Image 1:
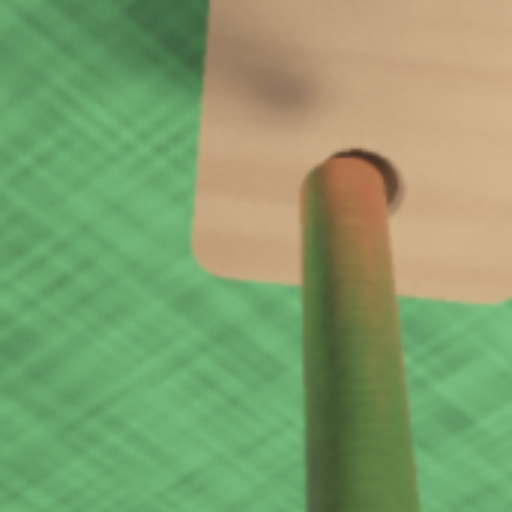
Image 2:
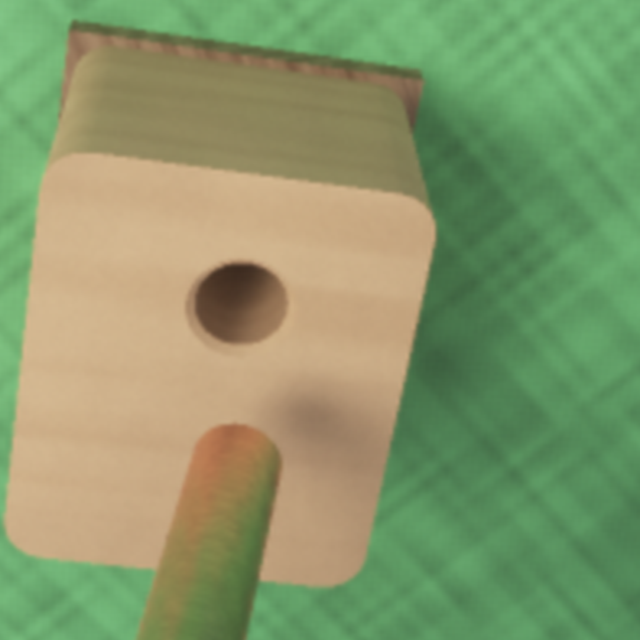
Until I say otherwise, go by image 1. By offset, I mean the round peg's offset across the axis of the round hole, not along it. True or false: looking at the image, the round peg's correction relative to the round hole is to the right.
True
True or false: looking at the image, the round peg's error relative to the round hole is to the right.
False
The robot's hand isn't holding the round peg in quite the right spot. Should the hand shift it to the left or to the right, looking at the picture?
It should shift it to the right.
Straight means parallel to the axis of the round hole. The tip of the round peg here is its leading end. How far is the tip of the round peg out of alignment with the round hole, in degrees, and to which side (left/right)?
8 degrees, left
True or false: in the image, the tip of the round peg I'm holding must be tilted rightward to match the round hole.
True
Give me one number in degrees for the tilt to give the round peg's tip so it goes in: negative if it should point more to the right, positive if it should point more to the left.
-8°
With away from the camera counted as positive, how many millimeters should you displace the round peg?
8.5 mm
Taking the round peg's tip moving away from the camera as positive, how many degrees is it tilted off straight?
2°
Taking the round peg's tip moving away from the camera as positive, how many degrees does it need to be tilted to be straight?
-2°
